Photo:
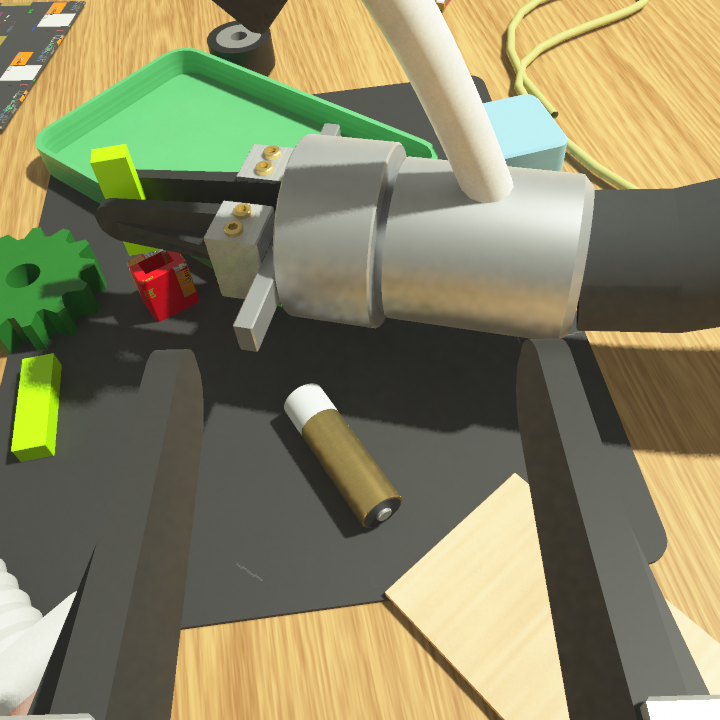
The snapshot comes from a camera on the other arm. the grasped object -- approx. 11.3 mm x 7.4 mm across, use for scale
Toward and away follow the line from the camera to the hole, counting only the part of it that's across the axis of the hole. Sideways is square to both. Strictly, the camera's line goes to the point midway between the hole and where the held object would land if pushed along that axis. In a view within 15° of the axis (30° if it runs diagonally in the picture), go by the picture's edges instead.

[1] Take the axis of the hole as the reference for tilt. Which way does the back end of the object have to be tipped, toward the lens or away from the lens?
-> Toward the lens

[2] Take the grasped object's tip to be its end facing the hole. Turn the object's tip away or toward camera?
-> away

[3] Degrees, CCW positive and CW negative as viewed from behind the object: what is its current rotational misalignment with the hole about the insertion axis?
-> -24°

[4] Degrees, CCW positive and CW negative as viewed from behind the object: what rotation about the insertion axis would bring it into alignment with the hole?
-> 24°

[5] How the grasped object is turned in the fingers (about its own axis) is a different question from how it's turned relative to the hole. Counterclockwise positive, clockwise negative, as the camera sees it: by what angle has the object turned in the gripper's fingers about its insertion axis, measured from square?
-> 25°

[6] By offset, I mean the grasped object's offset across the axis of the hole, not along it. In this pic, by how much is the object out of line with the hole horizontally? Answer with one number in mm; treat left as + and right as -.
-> +1.5 mm

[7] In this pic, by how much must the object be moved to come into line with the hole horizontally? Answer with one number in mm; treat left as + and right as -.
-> -1.5 mm

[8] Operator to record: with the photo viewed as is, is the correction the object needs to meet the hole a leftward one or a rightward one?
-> Rightward
